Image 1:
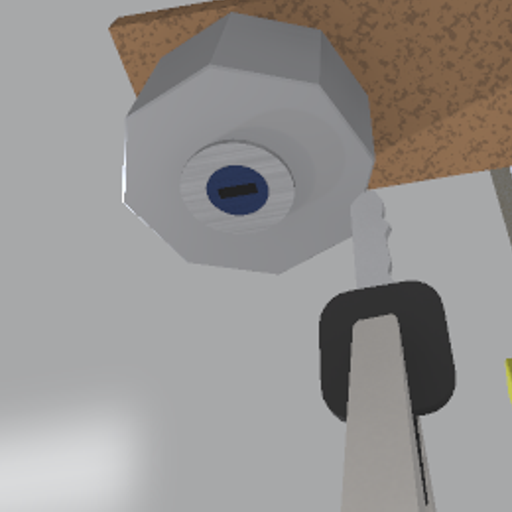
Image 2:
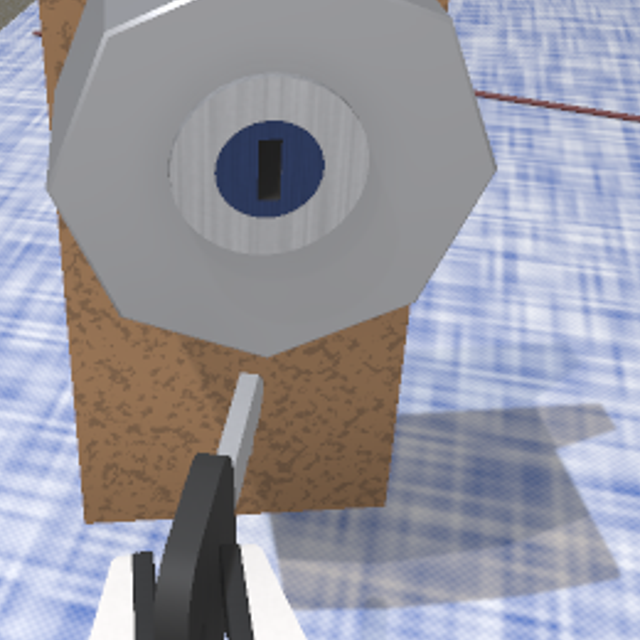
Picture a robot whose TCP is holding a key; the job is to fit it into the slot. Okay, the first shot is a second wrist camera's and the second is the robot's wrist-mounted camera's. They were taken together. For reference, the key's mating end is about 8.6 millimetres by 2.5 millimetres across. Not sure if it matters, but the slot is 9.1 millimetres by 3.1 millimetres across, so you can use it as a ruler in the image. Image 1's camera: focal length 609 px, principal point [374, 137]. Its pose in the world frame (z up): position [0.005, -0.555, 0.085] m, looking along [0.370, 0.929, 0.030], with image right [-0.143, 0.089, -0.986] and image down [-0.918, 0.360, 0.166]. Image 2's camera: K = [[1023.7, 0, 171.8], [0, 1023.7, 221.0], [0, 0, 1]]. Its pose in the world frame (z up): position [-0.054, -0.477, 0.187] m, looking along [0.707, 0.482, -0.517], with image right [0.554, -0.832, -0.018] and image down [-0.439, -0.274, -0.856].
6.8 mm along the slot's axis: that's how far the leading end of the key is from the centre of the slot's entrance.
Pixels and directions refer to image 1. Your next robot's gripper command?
Swing the key's rear end 4 degrees left and 17 degrees closer to the camera, pivoting on its tip. Roll it 3 degrees clockwise, as seen from its rear end. Move the key 30.0 mm left and 6.1 mm farther from the camera. Then push it straight in.
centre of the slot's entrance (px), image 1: [237, 190]
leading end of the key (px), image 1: [368, 194]
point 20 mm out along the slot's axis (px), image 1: [225, 247]
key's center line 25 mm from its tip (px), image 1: [379, 295]
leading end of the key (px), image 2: [253, 384]
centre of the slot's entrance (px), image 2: [269, 170]
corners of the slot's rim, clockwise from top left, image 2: [258, 139], [282, 138], [280, 199], [257, 200]
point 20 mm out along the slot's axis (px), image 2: [294, 252]
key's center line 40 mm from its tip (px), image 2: [191, 615]
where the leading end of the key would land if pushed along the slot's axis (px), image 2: [248, 354]
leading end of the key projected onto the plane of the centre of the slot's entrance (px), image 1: [367, 177]
